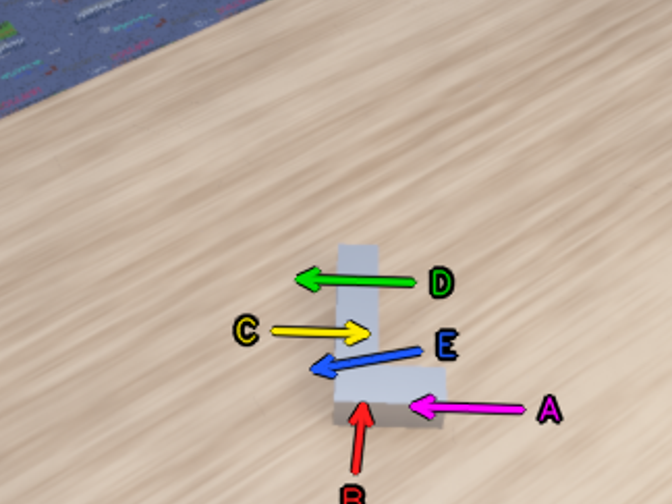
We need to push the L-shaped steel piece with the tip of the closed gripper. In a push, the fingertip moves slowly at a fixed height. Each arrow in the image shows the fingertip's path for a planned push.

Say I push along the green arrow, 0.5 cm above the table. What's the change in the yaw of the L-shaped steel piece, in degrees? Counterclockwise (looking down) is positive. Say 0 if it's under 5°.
46
